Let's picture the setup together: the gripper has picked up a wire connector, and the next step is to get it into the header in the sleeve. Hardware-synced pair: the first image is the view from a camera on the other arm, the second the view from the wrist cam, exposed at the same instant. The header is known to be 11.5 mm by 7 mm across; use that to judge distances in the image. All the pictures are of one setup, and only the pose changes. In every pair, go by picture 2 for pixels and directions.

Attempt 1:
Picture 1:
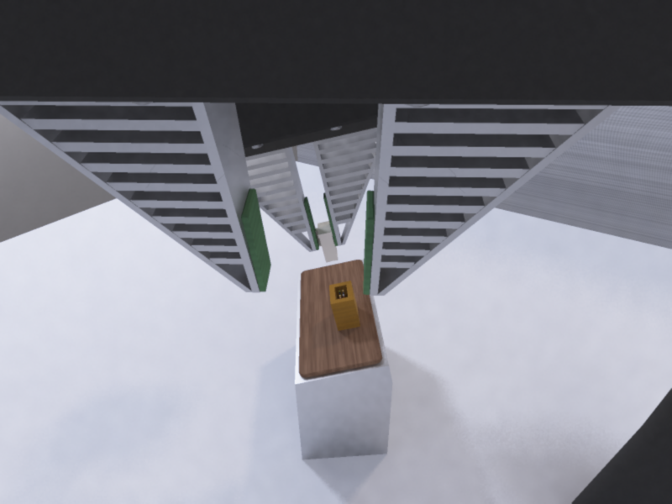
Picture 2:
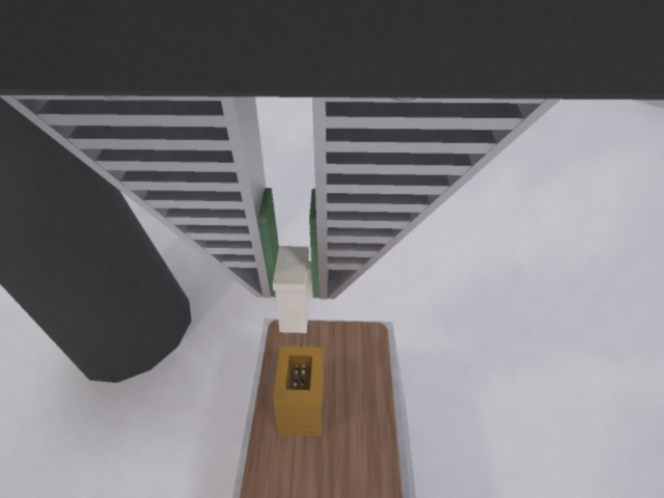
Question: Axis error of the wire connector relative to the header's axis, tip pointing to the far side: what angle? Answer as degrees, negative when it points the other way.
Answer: 0.0

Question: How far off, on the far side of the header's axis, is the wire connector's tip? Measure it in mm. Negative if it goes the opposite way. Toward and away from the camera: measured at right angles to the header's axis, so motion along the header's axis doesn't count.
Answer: 0.0

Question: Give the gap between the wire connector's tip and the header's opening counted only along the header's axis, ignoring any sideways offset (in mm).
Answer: 24.7

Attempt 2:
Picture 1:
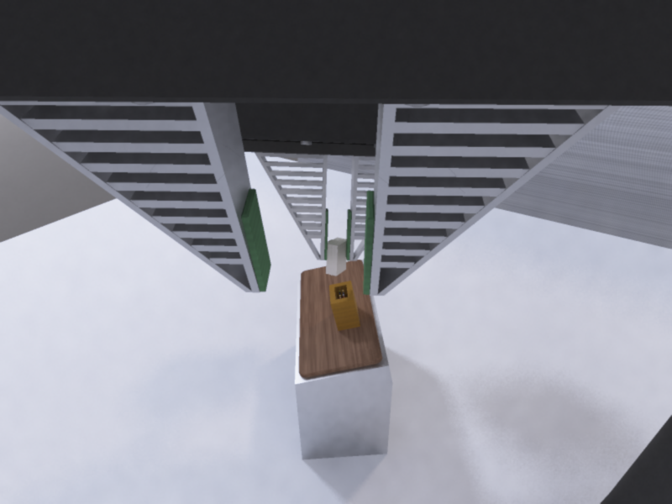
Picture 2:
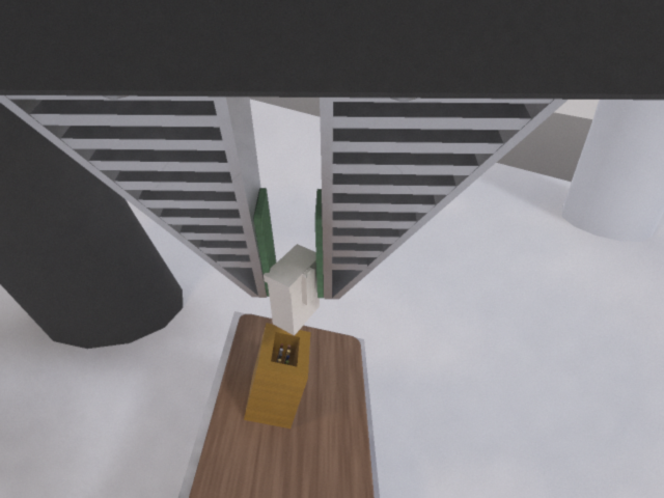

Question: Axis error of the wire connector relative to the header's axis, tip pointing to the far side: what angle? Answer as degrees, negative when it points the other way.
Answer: 13.4

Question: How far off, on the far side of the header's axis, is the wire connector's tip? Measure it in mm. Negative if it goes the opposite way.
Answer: -1.7

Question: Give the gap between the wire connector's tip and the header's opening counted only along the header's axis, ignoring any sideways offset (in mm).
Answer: 13.0

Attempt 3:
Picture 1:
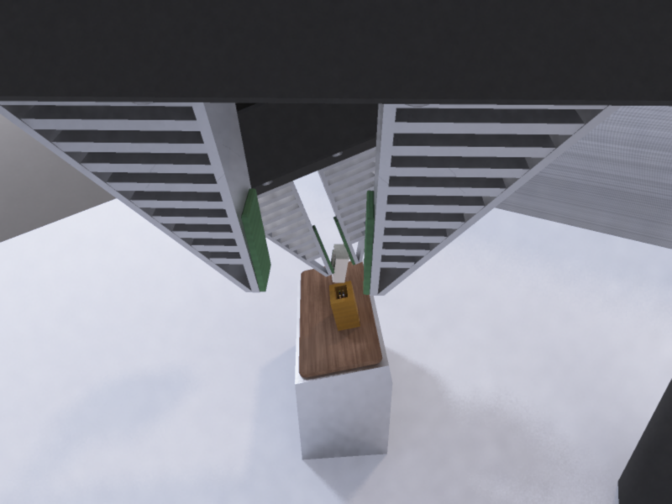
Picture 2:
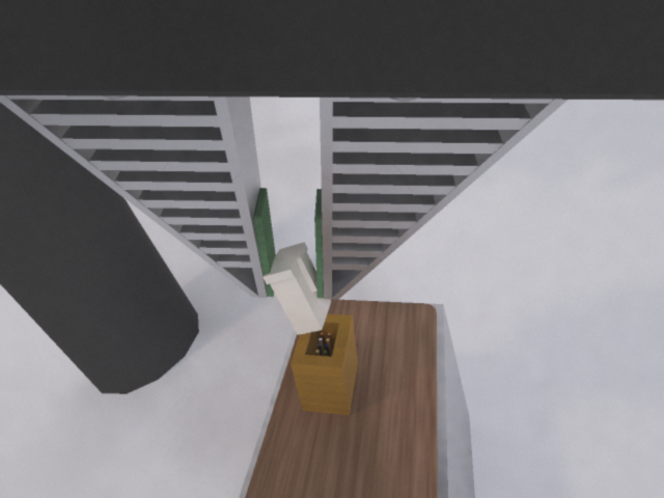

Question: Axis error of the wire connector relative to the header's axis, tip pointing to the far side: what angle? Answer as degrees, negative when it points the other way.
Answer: -13.6

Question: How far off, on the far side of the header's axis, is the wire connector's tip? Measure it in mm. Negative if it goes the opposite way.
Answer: -2.0

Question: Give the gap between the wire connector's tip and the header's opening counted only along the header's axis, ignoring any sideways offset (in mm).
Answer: 9.7
